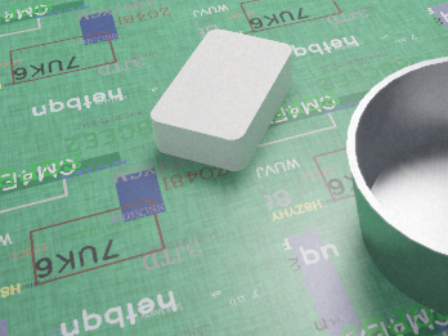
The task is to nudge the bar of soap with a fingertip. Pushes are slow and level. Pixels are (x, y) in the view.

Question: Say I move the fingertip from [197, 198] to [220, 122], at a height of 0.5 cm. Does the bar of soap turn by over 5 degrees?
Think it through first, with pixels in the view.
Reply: In the view, it goes mostly up.
The center of mass is at [226, 96]. Projected to the push's height, it's at [227, 105].
The push's line passes through the center of mass.
Pushing up, through the center of mass, slides it with almost no turn.
Answer: No.
